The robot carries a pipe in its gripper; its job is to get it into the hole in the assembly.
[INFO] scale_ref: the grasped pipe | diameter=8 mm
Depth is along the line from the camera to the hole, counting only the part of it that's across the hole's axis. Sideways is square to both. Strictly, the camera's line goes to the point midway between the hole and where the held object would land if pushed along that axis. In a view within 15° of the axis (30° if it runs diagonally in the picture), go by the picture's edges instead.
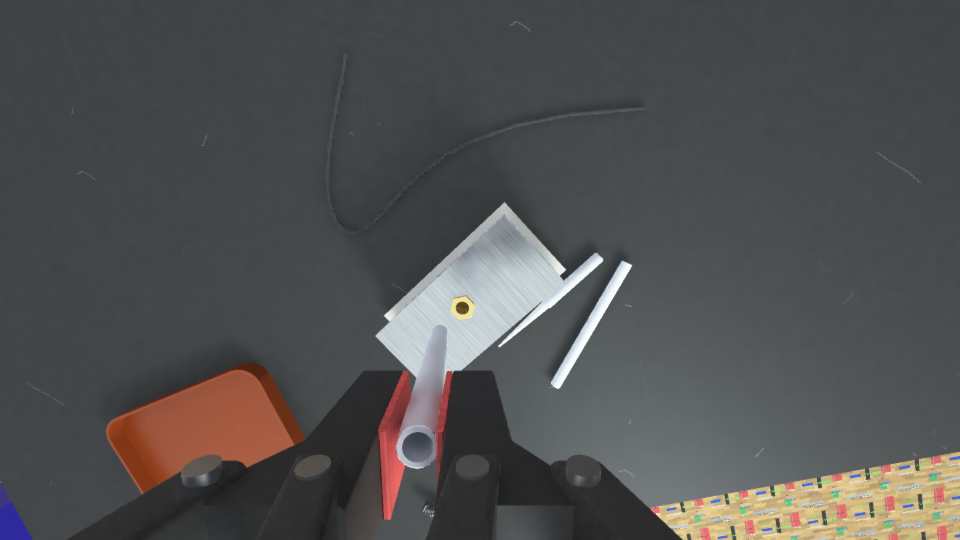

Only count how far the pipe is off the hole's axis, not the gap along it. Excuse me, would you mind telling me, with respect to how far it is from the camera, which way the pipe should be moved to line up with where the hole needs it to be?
Farther from the camera
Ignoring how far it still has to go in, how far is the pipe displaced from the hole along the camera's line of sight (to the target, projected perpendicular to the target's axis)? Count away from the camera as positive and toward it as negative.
-3.9 mm
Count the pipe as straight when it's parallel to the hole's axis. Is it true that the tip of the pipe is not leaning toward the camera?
Yes
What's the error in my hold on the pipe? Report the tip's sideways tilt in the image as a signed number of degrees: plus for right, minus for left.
-3°
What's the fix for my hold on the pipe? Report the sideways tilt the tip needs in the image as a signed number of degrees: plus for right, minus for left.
3°
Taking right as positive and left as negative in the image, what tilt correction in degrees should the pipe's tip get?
3°
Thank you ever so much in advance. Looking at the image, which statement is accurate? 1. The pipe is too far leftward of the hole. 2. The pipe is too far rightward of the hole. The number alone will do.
1
